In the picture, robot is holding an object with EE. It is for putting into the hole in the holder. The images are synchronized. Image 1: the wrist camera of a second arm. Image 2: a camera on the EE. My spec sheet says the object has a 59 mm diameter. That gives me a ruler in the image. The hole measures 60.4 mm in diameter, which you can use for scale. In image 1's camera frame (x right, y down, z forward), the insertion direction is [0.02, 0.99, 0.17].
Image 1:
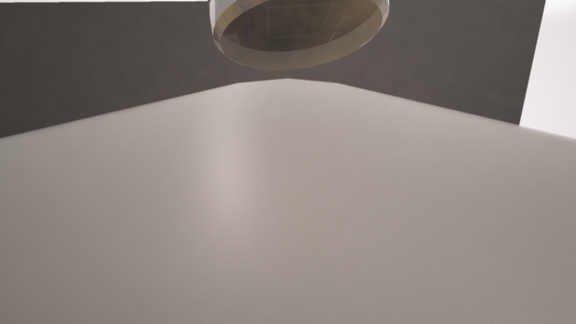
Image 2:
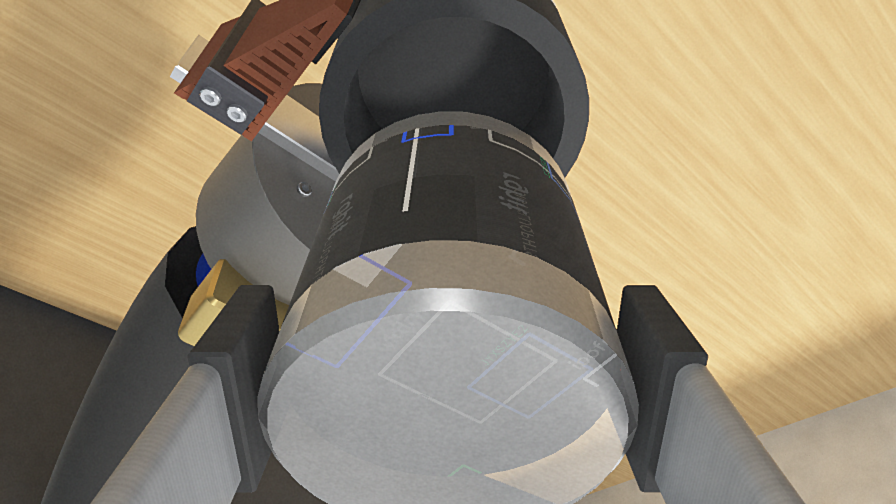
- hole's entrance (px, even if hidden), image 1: (286, 126)
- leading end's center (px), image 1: (299, 43)
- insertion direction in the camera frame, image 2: [0.00, -0.68, 0.73]
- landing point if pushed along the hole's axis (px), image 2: (450, 157)
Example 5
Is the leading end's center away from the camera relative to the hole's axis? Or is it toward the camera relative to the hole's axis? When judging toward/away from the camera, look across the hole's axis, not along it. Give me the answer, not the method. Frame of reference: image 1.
toward
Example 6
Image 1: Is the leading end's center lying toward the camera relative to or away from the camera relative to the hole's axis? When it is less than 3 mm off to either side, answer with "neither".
toward
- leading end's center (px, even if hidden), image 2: (451, 222)
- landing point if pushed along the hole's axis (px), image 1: (300, 126)
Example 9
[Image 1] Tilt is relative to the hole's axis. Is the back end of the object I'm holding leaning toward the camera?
No.
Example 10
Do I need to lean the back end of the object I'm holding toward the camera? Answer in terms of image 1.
Yes.
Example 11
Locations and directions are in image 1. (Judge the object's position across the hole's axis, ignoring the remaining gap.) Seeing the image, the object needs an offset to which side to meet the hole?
The left
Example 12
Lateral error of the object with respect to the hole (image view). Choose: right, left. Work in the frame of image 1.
Right
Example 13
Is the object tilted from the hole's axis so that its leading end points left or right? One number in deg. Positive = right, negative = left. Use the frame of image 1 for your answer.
5
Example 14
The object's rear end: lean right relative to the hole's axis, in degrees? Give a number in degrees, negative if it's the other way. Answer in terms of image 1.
-5
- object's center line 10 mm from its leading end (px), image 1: (296, 14)
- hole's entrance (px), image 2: (454, 129)
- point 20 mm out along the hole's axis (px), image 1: (285, 75)
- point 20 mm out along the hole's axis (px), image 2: (454, 170)
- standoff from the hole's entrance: 29 mm
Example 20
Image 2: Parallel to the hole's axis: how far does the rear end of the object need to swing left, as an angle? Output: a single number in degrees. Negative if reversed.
-1
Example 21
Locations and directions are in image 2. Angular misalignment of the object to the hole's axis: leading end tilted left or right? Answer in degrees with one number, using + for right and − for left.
1
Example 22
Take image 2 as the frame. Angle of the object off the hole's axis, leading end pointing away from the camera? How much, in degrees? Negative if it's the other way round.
7
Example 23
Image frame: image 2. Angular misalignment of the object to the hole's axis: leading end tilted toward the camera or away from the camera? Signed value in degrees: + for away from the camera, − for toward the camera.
7
